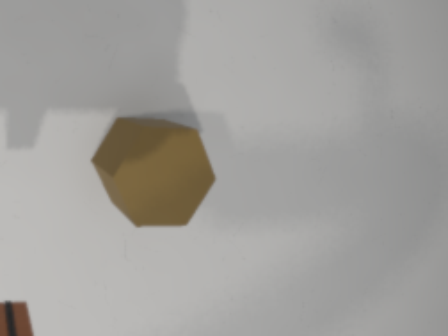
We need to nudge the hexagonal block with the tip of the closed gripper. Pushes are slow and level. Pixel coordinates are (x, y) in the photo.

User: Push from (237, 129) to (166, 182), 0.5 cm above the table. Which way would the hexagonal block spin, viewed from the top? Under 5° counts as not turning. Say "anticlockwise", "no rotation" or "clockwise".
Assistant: clockwise
